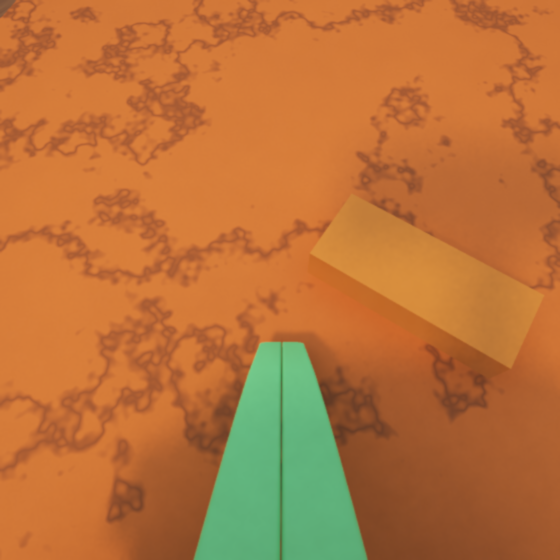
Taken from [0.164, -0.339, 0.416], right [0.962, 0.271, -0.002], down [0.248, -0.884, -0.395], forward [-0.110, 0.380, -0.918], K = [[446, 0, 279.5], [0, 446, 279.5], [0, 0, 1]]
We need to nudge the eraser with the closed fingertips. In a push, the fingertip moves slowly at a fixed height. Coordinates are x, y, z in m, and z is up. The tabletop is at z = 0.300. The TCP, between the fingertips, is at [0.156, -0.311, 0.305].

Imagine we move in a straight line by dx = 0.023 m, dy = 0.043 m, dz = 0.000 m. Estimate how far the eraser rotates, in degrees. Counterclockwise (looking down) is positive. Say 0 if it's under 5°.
-44
